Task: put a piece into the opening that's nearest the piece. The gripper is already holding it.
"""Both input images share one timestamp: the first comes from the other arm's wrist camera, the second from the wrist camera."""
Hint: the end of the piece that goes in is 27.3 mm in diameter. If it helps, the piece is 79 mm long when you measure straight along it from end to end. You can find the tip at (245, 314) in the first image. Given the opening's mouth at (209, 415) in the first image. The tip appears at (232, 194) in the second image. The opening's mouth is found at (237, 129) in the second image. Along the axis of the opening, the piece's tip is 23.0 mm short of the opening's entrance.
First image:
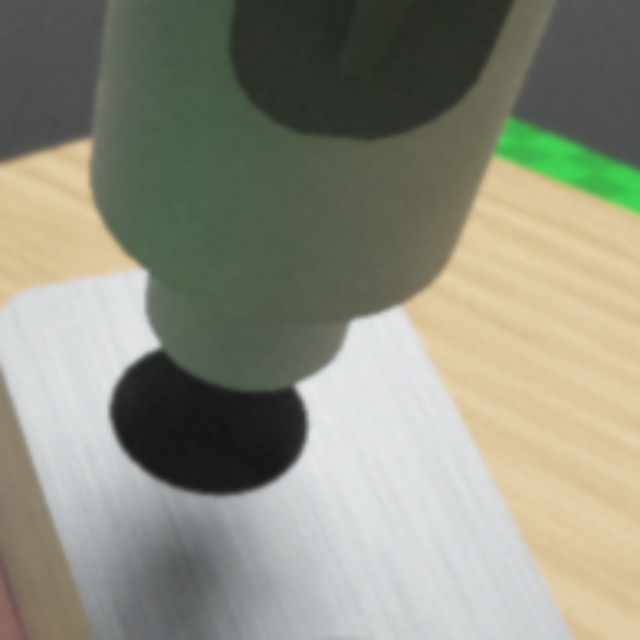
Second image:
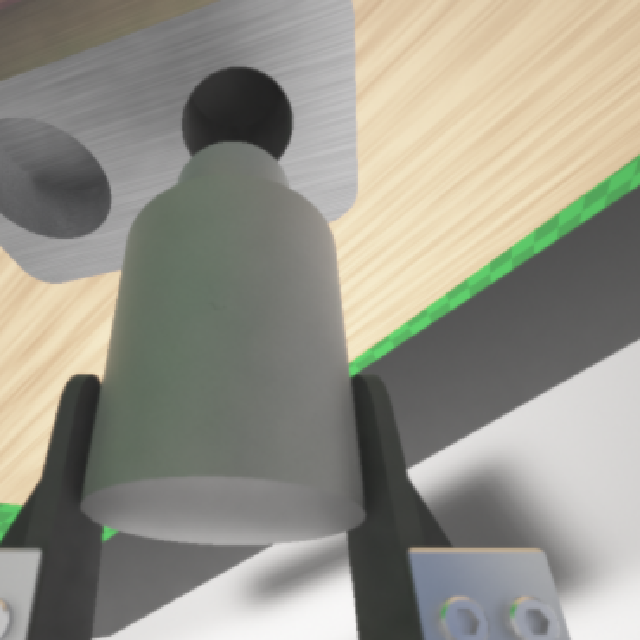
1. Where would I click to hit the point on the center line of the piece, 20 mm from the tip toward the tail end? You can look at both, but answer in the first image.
(271, 208)

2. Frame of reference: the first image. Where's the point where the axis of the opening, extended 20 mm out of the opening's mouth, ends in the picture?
(230, 321)

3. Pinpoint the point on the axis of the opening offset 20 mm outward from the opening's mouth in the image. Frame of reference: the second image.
(238, 180)

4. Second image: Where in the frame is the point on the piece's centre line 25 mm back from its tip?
(230, 271)

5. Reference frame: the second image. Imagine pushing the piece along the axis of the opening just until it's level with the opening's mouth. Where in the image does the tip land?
(232, 135)

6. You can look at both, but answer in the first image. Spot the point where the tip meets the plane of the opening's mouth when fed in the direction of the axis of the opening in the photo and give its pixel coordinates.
(220, 422)

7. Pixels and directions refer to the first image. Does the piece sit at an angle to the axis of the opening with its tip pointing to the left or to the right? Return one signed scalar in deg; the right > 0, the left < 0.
0

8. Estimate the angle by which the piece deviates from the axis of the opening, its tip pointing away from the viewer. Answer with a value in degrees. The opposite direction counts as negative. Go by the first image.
2

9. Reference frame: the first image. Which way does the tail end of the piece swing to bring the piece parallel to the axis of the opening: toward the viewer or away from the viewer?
away

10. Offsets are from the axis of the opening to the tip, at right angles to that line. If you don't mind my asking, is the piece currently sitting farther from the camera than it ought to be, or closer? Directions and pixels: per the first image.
closer

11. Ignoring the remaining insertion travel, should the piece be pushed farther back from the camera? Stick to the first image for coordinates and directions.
Yes.

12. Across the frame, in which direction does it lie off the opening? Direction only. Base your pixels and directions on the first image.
right

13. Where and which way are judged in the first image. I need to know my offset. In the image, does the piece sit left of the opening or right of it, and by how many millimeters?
Right of it, 2 mm

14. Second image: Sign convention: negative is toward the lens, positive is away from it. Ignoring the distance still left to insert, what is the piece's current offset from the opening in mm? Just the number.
1

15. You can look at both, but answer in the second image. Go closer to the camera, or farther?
Closer.
